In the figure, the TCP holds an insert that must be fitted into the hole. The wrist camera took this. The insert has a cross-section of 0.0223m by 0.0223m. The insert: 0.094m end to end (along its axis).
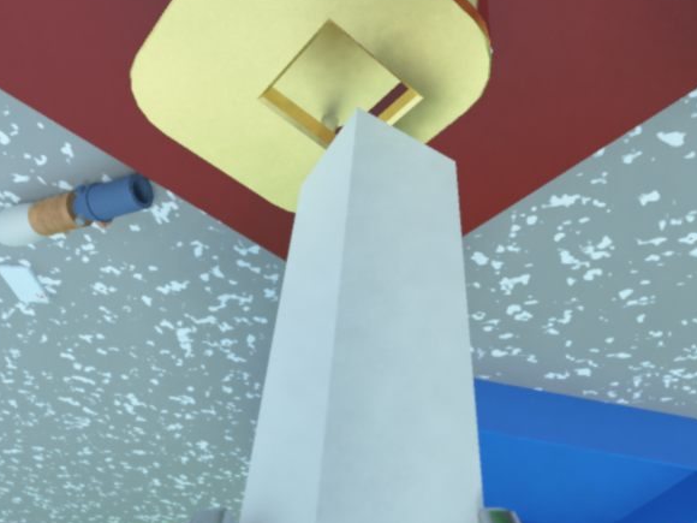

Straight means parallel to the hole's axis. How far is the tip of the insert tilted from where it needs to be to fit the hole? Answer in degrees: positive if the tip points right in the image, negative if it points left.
-2.0°
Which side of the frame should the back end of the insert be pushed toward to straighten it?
Left
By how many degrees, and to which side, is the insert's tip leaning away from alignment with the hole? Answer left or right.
2.0 degrees, left
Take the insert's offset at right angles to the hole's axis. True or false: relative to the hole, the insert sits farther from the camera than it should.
True
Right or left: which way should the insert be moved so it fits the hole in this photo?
left
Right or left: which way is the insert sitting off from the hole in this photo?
right
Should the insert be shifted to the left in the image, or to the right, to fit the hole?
It should be shifted to the left.
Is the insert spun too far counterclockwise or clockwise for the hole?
Counterclockwise
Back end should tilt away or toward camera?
away
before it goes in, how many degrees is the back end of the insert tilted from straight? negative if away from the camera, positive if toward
+2.5°
